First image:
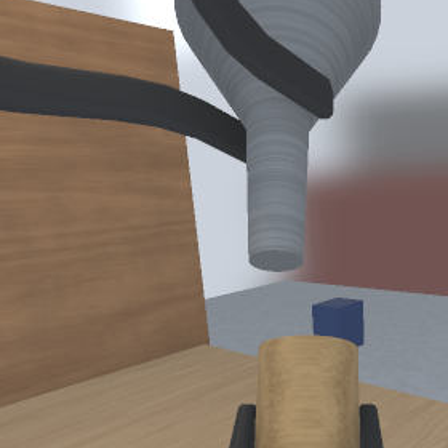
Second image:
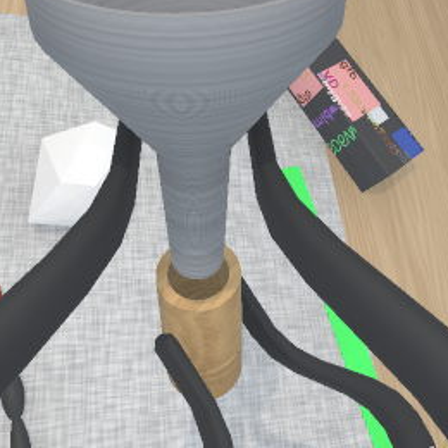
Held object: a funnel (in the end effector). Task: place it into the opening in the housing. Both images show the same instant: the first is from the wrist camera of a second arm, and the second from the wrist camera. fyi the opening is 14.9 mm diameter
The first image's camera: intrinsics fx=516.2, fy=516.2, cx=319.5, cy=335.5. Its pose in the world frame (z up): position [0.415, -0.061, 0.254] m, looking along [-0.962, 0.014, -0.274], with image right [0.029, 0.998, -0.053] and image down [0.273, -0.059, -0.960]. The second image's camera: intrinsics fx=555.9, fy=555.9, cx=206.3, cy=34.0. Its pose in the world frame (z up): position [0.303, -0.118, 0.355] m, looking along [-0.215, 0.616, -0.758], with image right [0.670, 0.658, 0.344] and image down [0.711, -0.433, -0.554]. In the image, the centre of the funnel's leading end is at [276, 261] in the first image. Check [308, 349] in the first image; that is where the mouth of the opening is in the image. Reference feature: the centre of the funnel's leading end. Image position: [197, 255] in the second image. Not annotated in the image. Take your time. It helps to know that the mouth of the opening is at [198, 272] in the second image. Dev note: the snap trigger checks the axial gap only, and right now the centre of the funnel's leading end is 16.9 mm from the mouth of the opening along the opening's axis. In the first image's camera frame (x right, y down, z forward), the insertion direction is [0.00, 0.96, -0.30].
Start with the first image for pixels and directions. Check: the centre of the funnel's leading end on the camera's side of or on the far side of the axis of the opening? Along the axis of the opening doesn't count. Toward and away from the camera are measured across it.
Camera's side

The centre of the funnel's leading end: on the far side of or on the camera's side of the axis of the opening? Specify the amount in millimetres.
Camera's side, 6 mm
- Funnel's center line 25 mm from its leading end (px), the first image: [277, 154]

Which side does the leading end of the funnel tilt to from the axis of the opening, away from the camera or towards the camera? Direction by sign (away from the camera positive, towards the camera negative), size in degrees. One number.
2

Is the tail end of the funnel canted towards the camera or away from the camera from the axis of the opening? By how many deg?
Towards, 2°
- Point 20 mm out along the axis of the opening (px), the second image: [194, 211]

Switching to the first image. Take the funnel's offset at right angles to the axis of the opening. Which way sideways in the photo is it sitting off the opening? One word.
left

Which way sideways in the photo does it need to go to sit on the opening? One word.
right
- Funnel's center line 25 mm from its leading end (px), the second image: [194, 168]
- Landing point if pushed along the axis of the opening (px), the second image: [200, 307]
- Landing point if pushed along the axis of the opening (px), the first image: [273, 340]
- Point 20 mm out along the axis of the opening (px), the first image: [308, 261]
